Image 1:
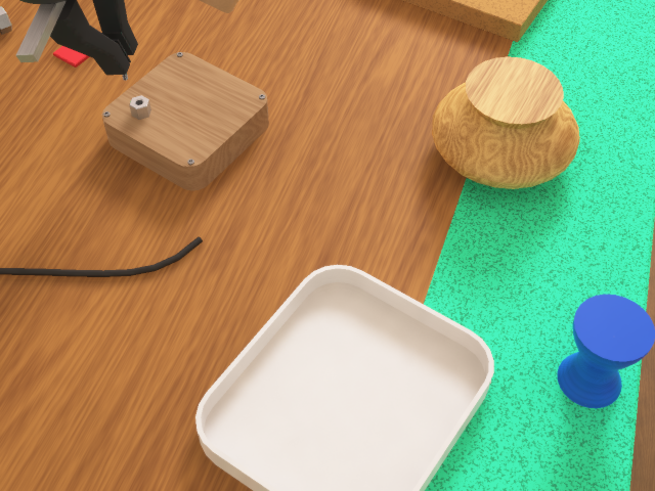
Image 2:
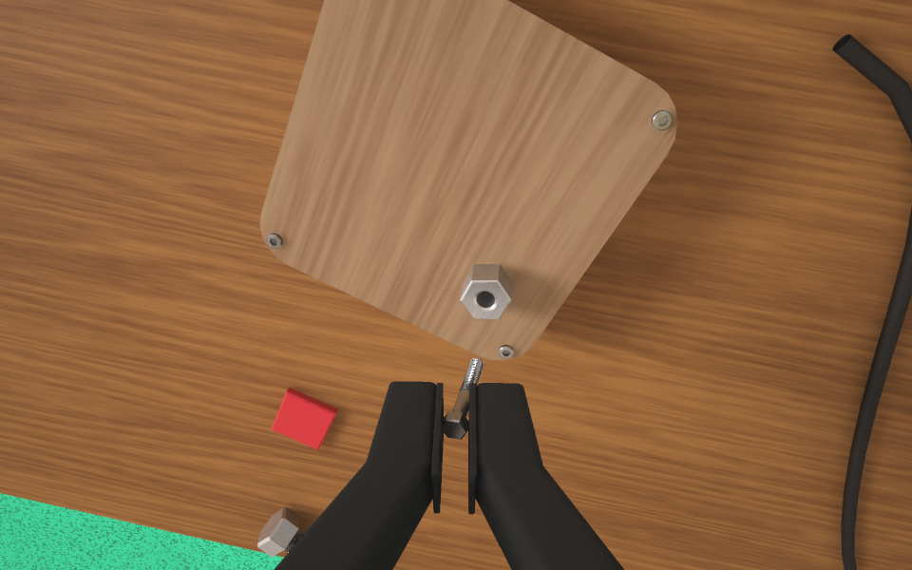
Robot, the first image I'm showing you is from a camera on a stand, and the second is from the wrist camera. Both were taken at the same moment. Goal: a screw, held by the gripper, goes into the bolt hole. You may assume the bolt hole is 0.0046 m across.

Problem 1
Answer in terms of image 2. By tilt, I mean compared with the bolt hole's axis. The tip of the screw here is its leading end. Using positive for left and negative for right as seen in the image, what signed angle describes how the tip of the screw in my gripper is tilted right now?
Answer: -7°
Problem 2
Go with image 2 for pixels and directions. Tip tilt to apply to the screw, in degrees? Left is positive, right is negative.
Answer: +7°
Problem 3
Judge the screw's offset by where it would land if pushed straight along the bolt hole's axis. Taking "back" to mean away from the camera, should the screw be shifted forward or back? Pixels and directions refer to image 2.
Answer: forward
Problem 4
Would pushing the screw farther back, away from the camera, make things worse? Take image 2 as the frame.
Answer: Yes
